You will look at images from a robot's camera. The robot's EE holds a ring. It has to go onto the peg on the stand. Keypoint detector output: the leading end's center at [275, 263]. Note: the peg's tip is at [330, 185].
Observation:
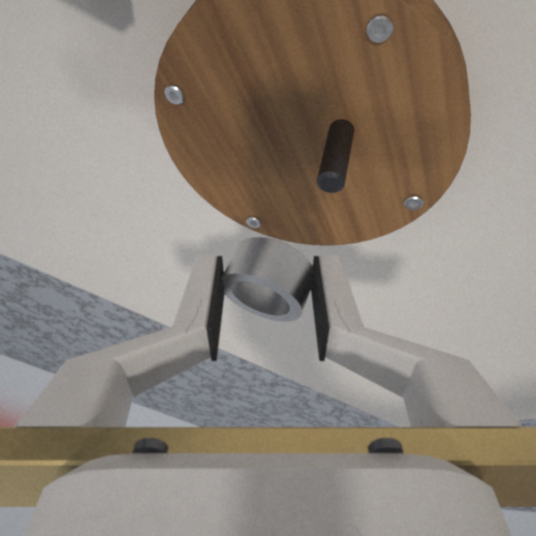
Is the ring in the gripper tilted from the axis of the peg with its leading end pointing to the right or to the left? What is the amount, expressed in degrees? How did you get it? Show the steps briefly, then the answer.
Leading end at [275, 263]
10 mm back along its center line: [261, 294]
If it were straight, that would be at [266, 294]
The difference has a component of 4.9 px to the left
At about 3.94 px/mm, that's 4.9 / 3.94 = 1.2 mm
Its back end leans asin(1.2 / 10) = 7° that way, so its leading end points to the right
=> Right, 7°
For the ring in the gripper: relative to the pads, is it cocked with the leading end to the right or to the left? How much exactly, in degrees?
Right, 21°
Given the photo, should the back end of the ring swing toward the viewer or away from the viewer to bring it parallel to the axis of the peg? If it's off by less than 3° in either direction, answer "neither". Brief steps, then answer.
Leading end at [275, 263]
10 mm back along its center line: [261, 294]
If it were straight, that would be at [266, 294]
The difference has a component of 1.4 px away from the viewer
At about 1.95 px/mm, that's 1.4 / 1.95 = 0.7 mm
Its back end leans asin(0.7 / 10) = 4° that way, so its leading end points toward the viewer
=> Toward
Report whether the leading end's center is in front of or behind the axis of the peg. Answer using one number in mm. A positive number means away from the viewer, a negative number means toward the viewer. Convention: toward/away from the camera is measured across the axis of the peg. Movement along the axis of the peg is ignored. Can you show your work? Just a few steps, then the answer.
Leading end at [275, 263], peg at [330, 185]
Gap along the axis ≈ 29.6 mm
Pushed straight on, it lands at [296, 186]
Its miss has a component of 8.6 px away from the viewer
Scale that way ≈ 2.44 px/mm
Offset = 8.6 / 2.44 = 3.5 mm
=> 3.5
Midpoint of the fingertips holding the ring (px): [268, 271]
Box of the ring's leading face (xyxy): [237, 236, 315, 286]
